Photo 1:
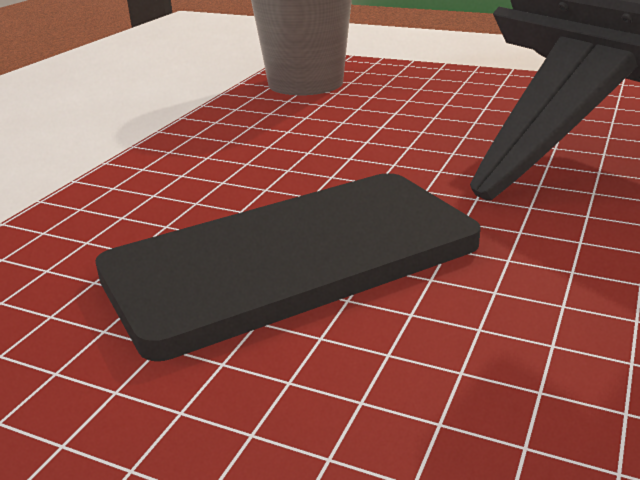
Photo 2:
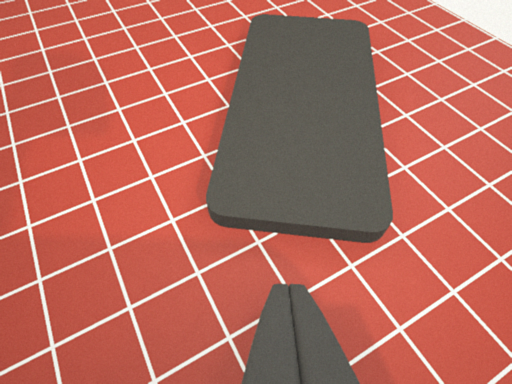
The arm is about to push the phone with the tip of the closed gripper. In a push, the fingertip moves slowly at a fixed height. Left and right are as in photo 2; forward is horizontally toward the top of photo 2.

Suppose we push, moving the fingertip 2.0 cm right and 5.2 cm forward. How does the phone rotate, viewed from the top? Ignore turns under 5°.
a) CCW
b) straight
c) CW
a

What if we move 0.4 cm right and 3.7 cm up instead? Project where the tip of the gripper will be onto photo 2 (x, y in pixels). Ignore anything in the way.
(316, 239)

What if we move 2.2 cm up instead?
(294, 264)

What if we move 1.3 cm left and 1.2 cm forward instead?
(248, 256)

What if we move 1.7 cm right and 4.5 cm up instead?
(380, 224)
